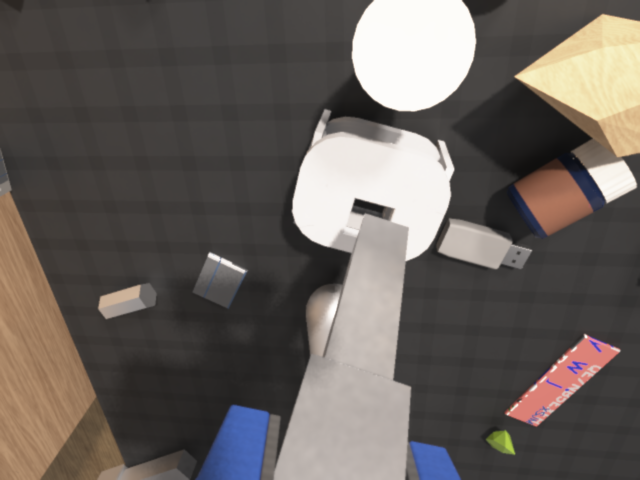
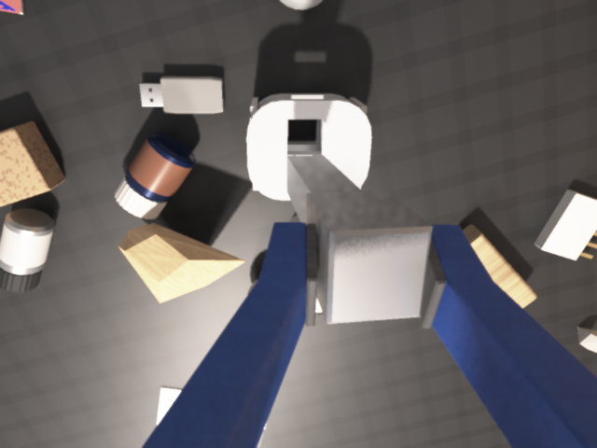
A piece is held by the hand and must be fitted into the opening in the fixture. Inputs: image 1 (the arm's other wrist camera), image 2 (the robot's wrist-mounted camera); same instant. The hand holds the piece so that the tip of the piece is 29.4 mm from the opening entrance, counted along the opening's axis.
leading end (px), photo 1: [380, 238]
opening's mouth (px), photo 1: [368, 221]
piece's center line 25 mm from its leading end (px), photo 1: [371, 280]
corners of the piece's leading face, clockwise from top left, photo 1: [364, 213], [409, 227], [394, 262], [352, 249]
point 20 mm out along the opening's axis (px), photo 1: [367, 245]
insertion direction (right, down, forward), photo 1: [0.13, -0.51, 0.85]
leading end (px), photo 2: [304, 173]
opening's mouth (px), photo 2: [304, 137]
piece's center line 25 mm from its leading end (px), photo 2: [315, 188]
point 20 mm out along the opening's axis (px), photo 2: [308, 146]
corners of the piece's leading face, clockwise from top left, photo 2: [286, 155], [323, 154], [322, 190], [286, 191]
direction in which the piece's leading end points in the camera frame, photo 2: [-0.14, -0.34, 0.93]
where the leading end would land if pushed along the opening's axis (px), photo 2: [300, 156]
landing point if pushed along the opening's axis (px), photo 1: [380, 202]
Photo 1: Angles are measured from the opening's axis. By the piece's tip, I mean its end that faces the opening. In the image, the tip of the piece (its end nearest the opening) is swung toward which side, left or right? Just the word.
right
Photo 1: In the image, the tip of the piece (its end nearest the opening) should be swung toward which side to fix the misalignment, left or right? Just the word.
left
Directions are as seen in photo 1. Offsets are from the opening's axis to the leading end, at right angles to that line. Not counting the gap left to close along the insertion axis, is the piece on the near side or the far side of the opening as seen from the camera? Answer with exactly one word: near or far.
near
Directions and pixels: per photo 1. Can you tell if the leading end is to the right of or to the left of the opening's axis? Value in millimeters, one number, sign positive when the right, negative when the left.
5
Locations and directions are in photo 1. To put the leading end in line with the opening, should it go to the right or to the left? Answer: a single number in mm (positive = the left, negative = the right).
5
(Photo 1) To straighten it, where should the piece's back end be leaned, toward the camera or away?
It should be leaned toward the camera.
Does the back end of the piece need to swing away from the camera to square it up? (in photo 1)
No
